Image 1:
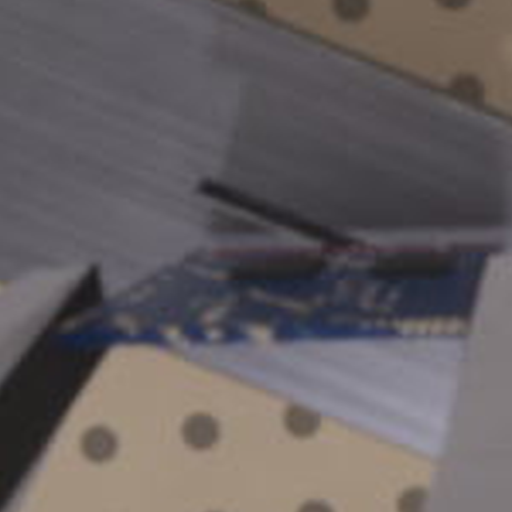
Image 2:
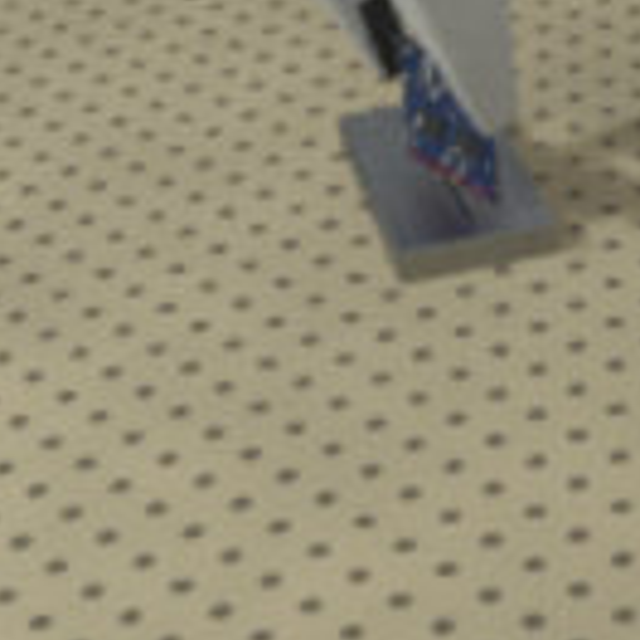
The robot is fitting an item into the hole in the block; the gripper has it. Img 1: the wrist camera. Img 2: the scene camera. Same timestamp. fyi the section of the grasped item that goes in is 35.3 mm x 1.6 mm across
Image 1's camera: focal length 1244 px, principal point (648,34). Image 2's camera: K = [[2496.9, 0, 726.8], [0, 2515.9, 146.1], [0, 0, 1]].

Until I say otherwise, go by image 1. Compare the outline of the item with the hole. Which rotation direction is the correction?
Clockwise
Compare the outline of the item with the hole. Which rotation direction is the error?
Counterclockwise
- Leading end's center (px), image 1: (350,252)
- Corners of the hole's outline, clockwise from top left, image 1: (203,178), (491,296), (484,311), (197,194)
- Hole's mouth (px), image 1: (344,245)
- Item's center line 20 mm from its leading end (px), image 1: (304,294)
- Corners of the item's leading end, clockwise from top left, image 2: (408,156), (413,154), (500,203), (495,205)
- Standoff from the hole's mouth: 0.3 cm
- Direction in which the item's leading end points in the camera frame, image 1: [-0.02, -0.03, 1.00]
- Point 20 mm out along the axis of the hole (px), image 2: (445,115)
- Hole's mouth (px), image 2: (452,187)
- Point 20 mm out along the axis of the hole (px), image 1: (299,285)
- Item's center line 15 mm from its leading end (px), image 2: (448,125)
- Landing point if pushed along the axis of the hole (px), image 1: (355,247)
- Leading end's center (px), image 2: (453,179)
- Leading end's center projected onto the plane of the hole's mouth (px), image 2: (454,189)
